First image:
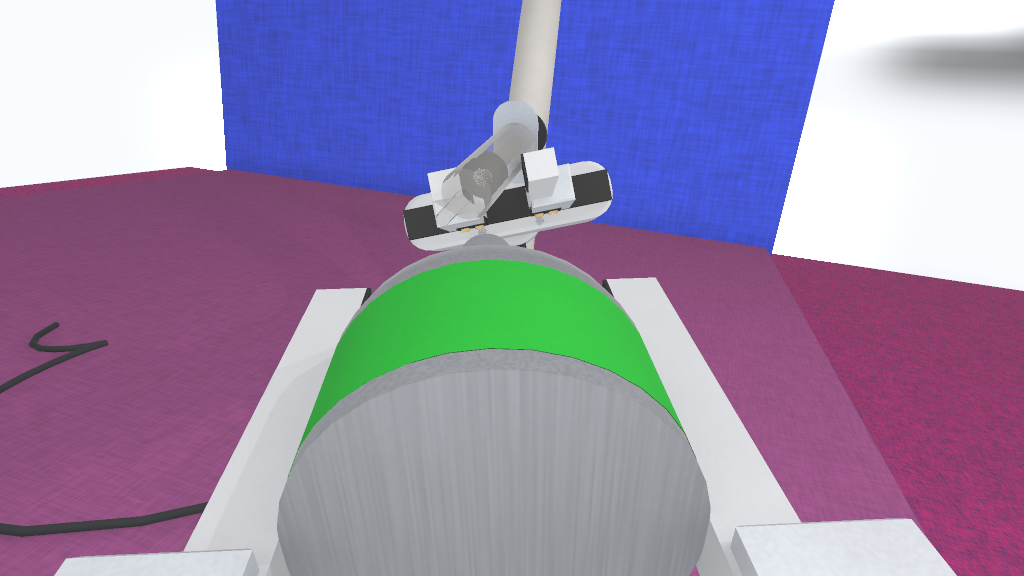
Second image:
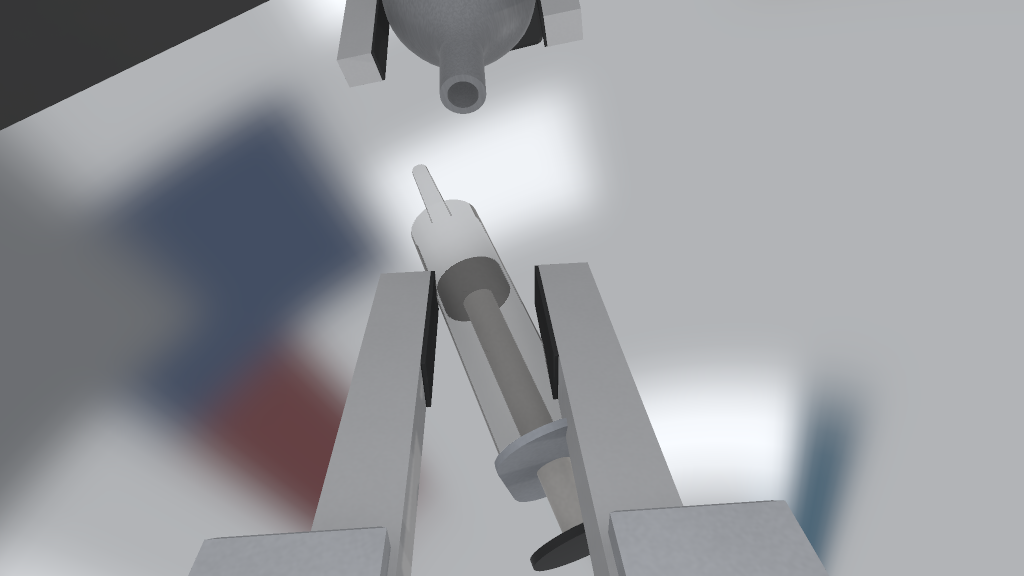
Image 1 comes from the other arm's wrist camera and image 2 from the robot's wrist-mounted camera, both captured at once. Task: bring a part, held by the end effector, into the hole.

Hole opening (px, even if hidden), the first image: [486, 258]
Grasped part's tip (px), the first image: [442, 219]
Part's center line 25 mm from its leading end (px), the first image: [468, 192]
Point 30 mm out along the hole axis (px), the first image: [484, 216]
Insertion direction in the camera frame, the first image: [0.04, 0.48, -0.88]
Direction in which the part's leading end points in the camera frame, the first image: [-0.27, 0.48, -0.84]
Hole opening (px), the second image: [463, 94]
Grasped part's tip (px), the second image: [419, 170]
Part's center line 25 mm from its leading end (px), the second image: [447, 232]
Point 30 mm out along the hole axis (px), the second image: [465, 164]
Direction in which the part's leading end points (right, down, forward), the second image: [-0.36, -0.75, 0.56]
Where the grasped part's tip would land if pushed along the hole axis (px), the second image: [421, 102]
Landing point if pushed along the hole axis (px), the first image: [436, 260]

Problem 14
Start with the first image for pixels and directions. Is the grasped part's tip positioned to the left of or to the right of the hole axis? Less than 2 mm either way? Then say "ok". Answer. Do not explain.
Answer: Left

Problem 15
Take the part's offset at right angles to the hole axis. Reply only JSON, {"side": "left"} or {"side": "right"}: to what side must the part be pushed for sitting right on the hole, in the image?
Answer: {"side": "right"}

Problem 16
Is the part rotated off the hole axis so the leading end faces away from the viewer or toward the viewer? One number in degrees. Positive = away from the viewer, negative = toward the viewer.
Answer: 2.6

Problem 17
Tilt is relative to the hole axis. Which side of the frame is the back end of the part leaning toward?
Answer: Right

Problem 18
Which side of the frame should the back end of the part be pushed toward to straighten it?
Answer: Left

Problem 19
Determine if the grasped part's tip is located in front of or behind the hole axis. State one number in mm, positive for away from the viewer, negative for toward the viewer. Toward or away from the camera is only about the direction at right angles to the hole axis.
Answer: 1.4

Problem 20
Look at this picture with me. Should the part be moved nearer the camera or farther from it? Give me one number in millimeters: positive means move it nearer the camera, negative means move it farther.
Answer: +1.4 mm

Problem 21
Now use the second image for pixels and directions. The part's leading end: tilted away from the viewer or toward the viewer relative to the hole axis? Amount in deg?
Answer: 4.1 degrees away

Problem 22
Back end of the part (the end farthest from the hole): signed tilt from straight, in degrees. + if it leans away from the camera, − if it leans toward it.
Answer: -4.1°
